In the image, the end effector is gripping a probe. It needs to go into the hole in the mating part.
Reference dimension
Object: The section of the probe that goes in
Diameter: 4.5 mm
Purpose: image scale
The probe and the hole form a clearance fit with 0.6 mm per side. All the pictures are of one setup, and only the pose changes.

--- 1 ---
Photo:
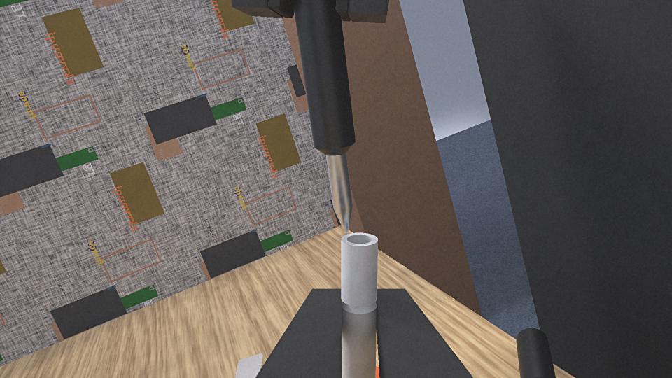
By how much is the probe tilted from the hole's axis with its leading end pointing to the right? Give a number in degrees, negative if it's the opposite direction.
6.8
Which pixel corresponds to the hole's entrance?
(359, 239)
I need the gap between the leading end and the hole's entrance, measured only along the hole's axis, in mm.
0.4 mm

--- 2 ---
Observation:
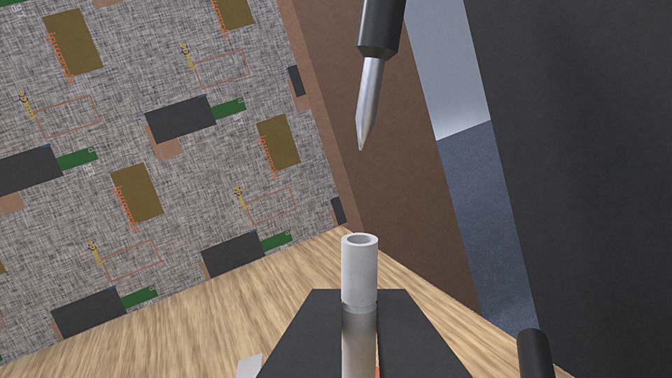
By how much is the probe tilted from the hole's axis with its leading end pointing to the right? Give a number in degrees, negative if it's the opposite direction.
-8.5
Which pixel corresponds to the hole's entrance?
(359, 239)
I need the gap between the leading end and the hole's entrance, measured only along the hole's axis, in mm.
20.3 mm

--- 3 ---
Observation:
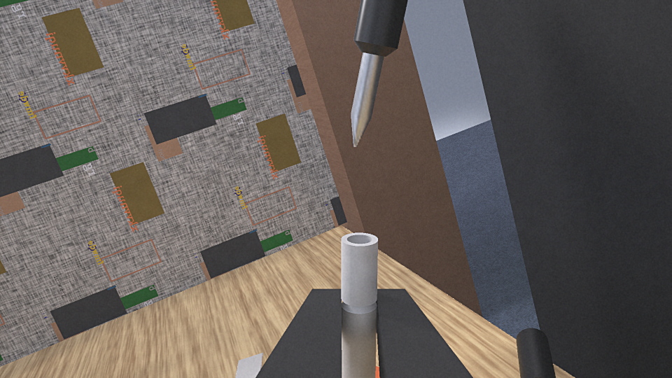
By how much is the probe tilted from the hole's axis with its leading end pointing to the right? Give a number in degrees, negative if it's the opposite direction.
-10.9
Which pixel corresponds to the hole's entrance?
(359, 239)
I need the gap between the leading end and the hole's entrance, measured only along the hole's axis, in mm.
21.3 mm

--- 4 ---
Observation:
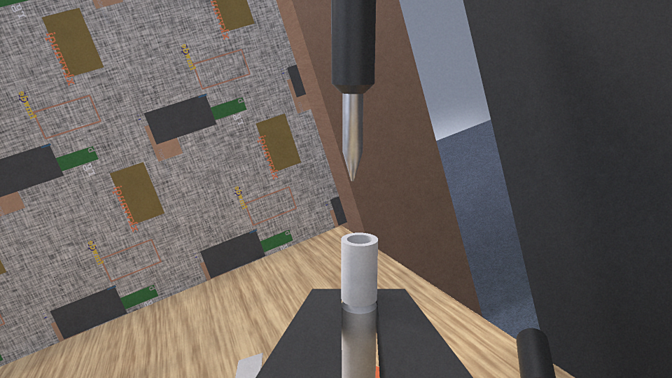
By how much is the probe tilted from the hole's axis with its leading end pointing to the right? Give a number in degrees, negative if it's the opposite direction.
-0.1
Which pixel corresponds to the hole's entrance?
(359, 239)
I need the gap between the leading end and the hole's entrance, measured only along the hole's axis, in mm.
13.0 mm
